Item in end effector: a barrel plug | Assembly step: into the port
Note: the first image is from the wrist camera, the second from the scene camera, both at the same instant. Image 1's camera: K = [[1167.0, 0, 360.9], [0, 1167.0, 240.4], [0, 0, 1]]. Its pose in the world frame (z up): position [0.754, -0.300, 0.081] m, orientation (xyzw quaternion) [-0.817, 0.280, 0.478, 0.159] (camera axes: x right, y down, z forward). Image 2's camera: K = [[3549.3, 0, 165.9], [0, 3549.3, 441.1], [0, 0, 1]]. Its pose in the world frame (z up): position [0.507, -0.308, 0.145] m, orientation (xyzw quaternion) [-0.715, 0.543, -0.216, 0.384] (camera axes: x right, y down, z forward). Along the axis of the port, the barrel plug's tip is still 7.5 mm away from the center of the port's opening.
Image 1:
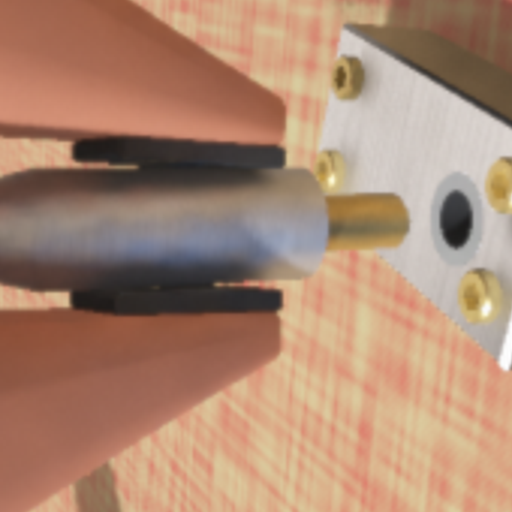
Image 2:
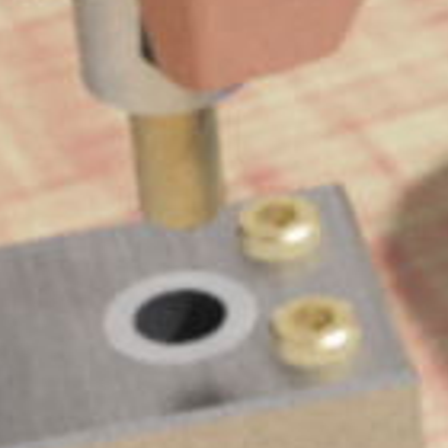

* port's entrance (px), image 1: (456, 219)
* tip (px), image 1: (400, 220)
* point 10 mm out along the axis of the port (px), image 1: (372, 219)
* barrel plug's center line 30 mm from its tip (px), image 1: (106, 228)
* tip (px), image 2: (183, 213)
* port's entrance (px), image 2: (180, 317)
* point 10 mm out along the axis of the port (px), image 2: (163, 187)
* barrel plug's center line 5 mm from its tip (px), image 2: (176, 147)
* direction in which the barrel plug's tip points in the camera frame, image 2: [0.09, 0.77, 0.63]
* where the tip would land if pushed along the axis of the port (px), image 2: (196, 310)
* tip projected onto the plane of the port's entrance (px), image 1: (462, 220)

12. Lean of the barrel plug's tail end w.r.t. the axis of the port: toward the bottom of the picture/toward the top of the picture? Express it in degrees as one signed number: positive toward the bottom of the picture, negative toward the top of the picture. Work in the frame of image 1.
1

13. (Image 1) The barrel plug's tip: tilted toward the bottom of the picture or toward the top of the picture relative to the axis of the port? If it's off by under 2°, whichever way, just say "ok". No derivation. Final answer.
ok

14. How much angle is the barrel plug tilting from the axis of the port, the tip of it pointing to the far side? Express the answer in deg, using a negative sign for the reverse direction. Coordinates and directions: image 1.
0

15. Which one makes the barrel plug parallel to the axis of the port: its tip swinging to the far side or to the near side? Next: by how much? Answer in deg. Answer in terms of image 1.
0°

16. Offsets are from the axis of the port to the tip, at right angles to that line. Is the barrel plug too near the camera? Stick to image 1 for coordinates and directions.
Yes

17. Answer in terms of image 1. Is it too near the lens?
Yes

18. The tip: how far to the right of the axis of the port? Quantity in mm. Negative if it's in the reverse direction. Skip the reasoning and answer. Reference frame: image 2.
1
